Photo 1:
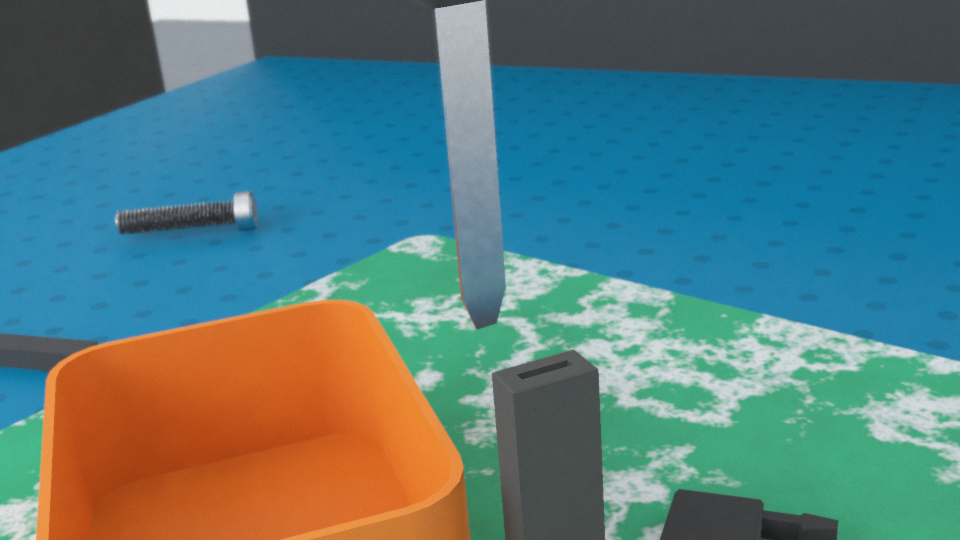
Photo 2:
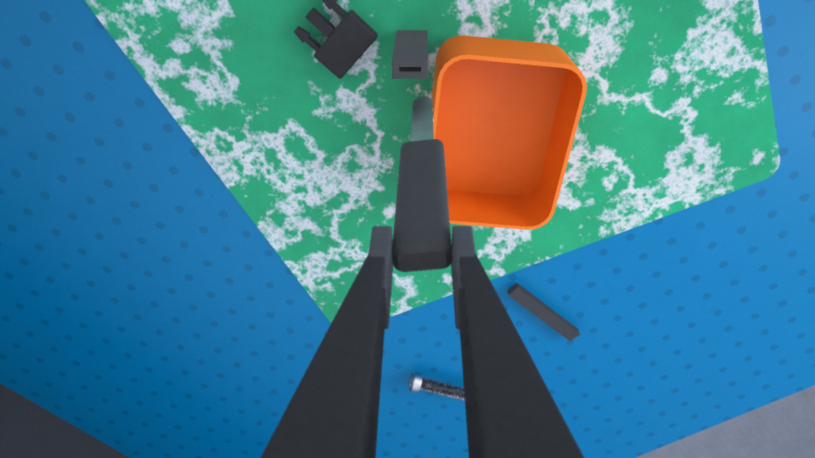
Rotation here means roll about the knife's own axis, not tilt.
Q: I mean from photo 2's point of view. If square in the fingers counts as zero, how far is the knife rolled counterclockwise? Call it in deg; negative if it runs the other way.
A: 6
